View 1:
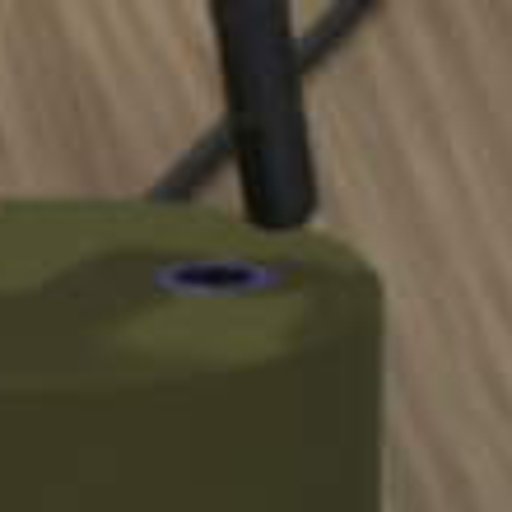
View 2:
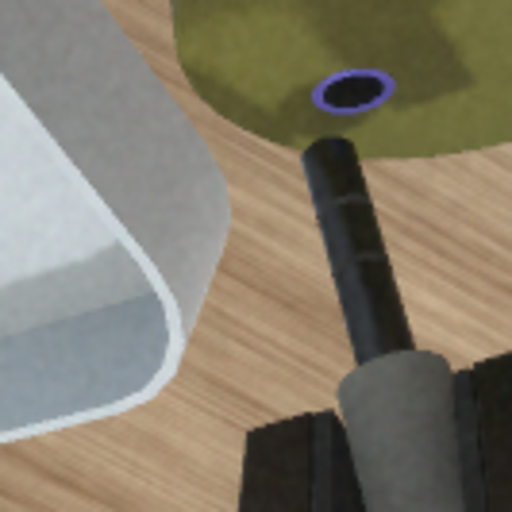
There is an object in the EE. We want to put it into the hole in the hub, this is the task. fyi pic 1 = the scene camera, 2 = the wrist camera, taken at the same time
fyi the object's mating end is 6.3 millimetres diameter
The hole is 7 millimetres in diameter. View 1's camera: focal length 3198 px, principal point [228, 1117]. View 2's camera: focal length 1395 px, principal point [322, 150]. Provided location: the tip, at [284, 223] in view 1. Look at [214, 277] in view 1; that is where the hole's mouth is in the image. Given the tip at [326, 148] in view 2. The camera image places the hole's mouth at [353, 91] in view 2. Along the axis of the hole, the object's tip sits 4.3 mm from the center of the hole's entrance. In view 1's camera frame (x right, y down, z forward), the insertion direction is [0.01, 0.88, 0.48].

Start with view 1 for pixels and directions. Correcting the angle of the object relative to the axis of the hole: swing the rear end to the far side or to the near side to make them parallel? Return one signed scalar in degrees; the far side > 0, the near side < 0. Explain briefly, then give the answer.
Tip at [284, 223]
10 mm back along its center line: [264, 100]
If it were straight, that would be at [284, 97]
The difference has a component of 1.2 px to the near side
At about 2.5 px/mm, that's 1.2 / 2.5 = 0.5 mm
Its rear end leans asin(0.5 / 10) = 3° that way, so its tip points to the far side
Answer: 3
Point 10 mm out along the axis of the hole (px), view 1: [213, 153]
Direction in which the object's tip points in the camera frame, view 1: [0.17, 0.84, 0.51]
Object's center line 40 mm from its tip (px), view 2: [419, 472]
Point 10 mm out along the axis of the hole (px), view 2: [367, 170]
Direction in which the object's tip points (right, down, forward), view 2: [-0.22, -0.77, 0.59]
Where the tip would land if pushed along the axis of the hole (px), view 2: [321, 116]
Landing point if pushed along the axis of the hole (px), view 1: [284, 274]
